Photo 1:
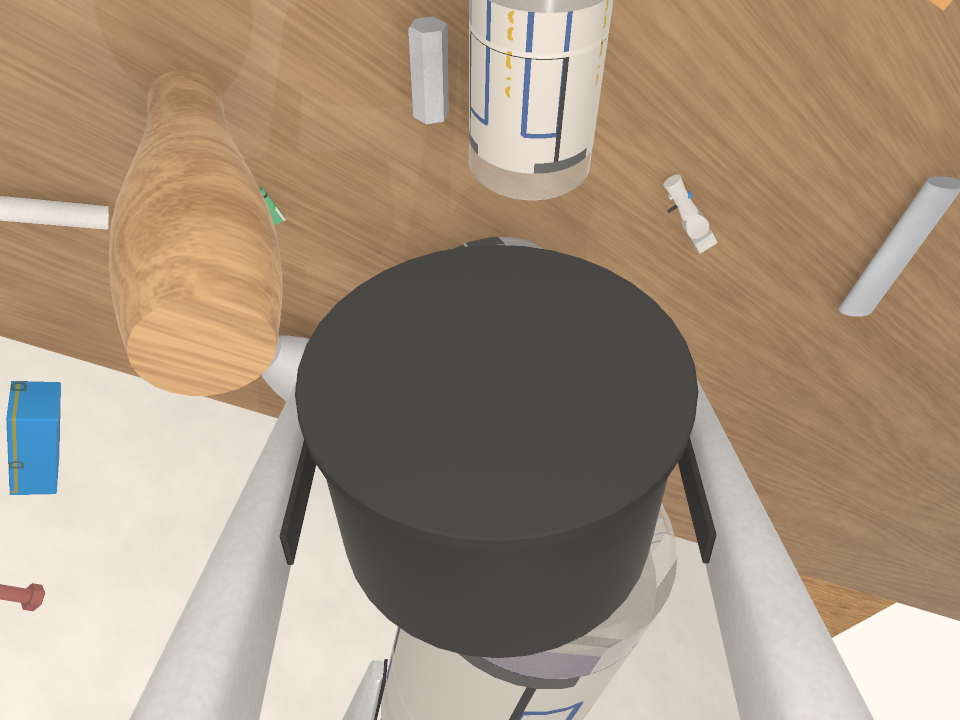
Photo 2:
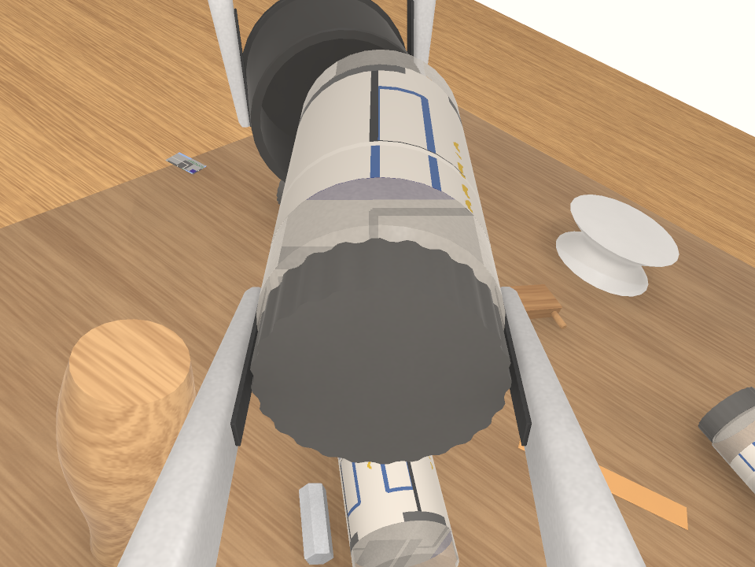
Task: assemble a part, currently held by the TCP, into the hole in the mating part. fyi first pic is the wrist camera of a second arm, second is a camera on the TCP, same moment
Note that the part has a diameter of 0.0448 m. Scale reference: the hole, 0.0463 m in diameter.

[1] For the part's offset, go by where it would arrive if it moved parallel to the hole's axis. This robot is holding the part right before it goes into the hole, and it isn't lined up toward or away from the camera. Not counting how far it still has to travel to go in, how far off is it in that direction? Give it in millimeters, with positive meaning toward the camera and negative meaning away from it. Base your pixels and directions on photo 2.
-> -4.1 mm

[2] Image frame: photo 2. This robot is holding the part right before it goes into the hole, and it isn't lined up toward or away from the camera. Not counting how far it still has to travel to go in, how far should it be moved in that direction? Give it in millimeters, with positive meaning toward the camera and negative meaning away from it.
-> +4.1 mm

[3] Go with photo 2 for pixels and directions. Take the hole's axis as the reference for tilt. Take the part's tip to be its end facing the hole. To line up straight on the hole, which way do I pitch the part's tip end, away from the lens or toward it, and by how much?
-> Toward the lens, 4.5°

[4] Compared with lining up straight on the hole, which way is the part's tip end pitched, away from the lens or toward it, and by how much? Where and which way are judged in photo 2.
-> Away from the lens, 4.5°

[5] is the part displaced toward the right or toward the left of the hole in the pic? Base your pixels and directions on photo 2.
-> toward the right

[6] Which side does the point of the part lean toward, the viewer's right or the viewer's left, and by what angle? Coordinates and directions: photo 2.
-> The viewer's right, 10.6°

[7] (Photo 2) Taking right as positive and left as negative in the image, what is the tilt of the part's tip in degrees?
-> 10.6°
